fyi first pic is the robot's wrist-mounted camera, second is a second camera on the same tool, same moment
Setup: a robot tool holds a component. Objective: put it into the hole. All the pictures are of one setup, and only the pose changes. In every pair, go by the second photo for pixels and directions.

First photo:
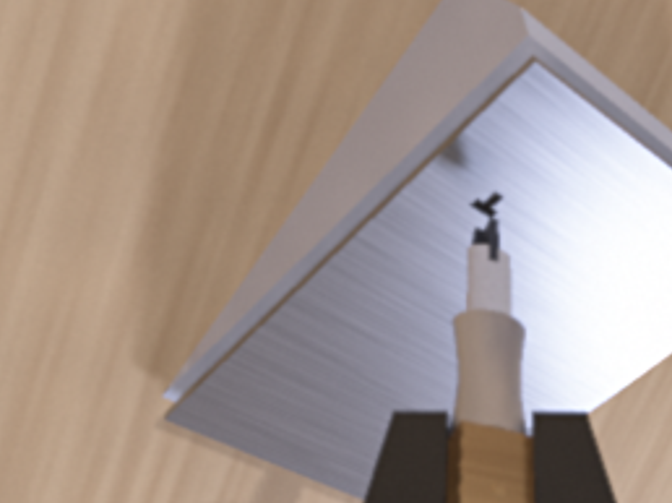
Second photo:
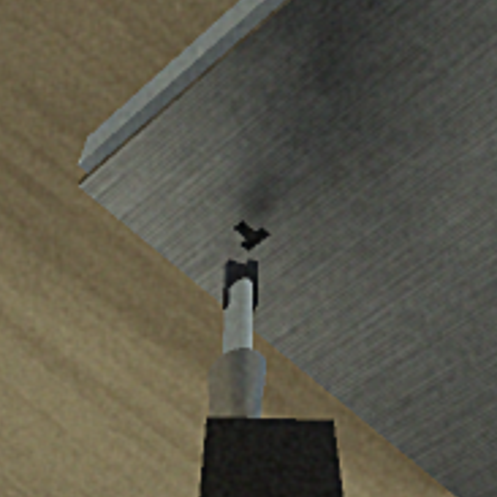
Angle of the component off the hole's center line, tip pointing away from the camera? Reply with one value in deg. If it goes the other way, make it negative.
-7
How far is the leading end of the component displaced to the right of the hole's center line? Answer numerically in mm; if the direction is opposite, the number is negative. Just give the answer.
-1
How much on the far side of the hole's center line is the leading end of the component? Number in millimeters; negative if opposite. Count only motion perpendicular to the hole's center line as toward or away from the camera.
+1

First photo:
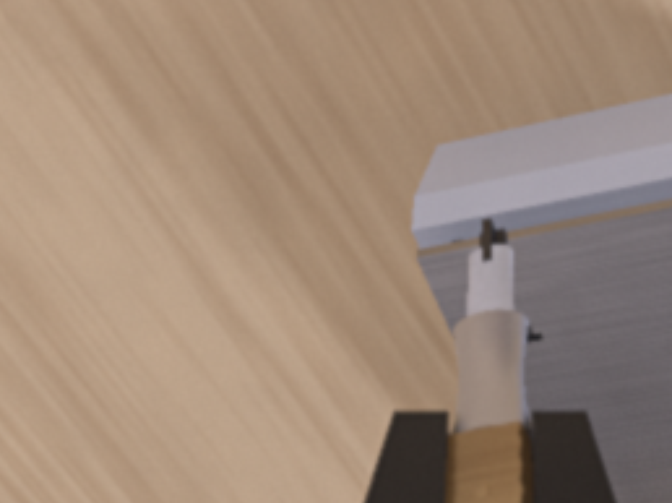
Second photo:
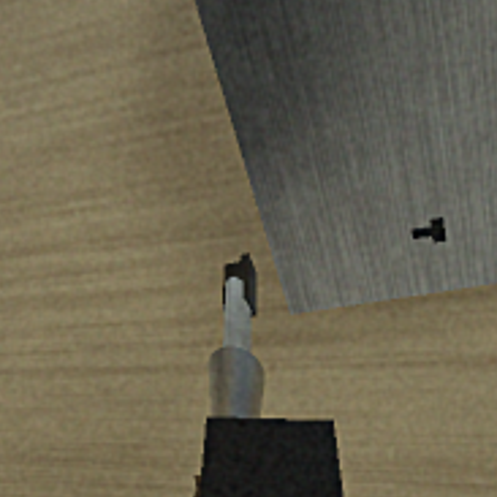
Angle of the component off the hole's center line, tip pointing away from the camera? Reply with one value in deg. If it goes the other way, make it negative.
0
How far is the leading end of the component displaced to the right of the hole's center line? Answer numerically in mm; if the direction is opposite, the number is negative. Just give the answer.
-27
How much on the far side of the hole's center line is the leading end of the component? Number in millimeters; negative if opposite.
+3

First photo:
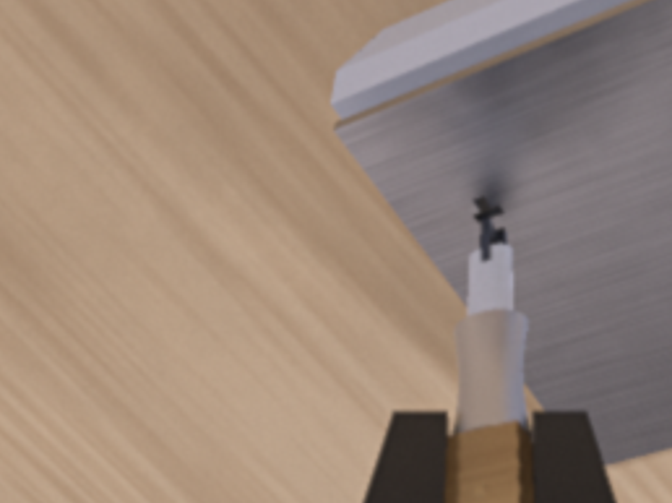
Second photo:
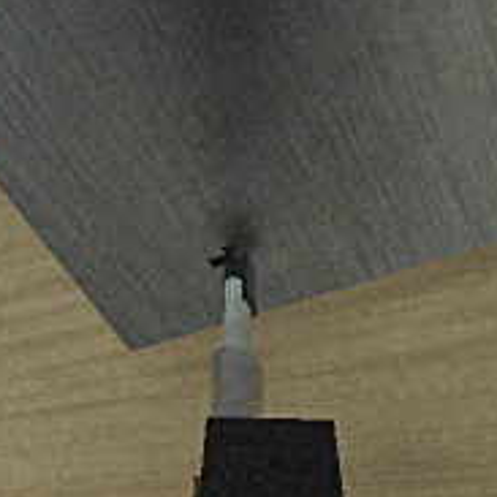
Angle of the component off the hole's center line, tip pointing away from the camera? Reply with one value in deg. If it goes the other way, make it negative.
0
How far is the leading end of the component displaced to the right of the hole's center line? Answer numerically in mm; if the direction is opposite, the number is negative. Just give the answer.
+2
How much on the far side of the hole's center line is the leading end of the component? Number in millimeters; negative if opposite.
-1

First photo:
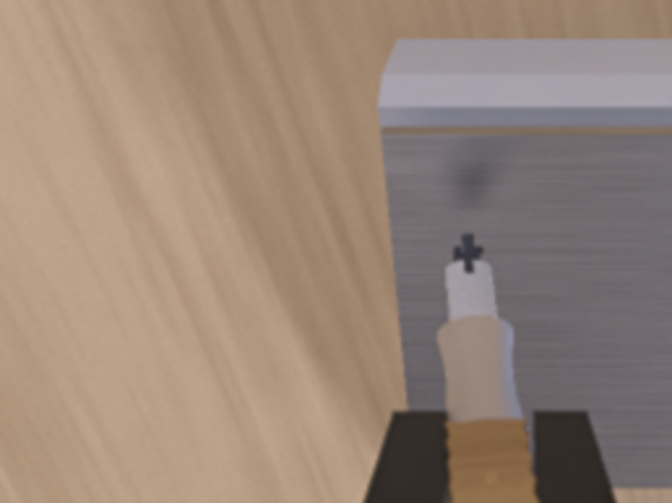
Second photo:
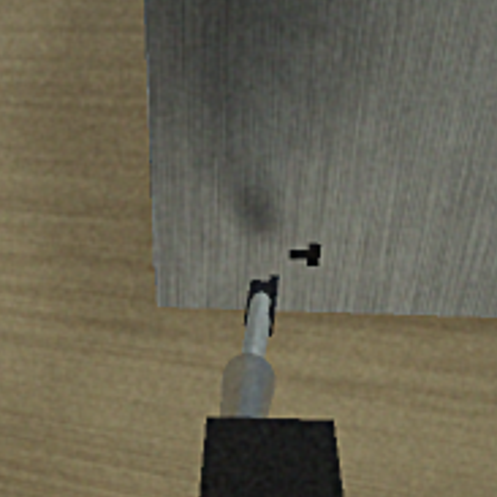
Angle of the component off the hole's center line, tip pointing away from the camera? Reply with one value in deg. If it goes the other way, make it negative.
+5
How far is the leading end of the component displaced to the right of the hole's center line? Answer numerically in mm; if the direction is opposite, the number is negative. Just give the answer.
-6
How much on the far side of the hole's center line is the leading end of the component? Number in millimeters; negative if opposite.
0

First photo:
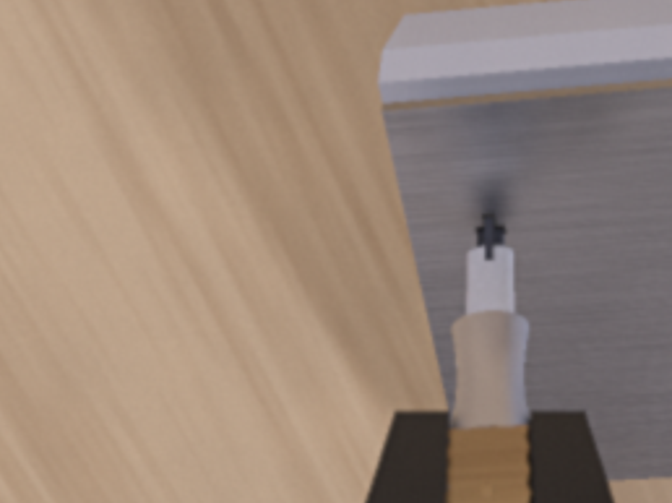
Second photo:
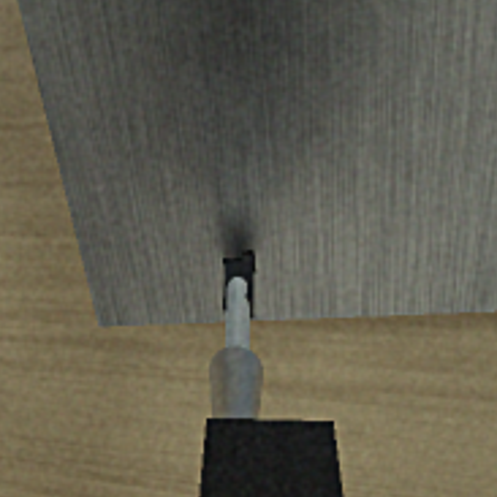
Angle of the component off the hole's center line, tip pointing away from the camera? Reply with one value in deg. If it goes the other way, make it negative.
0
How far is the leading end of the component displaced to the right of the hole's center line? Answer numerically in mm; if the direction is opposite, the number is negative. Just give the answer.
0
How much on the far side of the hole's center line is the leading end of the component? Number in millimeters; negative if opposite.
0
